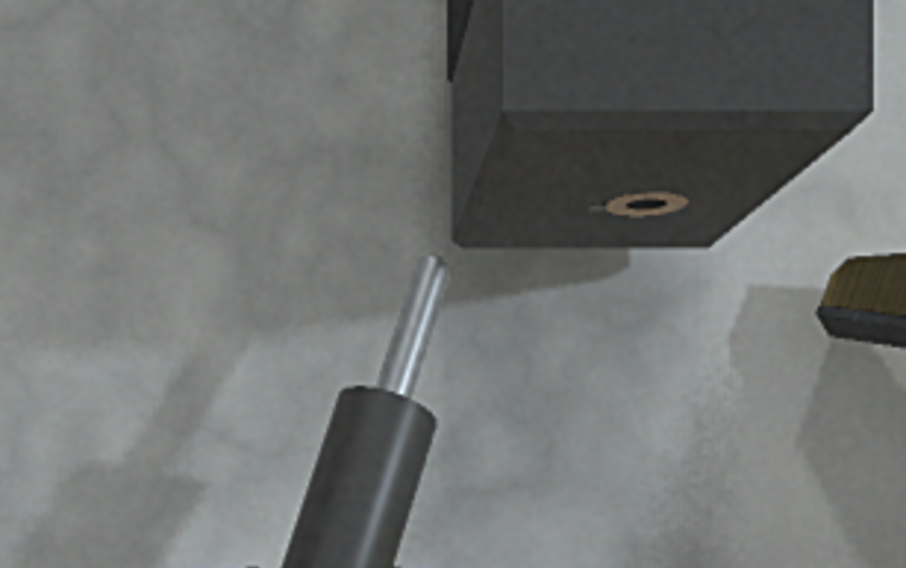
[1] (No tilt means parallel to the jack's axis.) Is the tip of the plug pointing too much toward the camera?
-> No

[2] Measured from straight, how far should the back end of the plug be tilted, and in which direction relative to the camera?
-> 17°, away from the camera

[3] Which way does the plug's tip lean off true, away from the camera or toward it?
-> Away

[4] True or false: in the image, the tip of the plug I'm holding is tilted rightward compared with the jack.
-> True

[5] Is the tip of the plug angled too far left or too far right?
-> Too far right

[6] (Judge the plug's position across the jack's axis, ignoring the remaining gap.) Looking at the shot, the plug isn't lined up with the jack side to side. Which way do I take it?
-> Right

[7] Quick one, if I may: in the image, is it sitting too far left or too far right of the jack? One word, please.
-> left

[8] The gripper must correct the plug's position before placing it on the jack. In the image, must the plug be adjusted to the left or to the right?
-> To the right

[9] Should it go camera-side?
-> Yes.
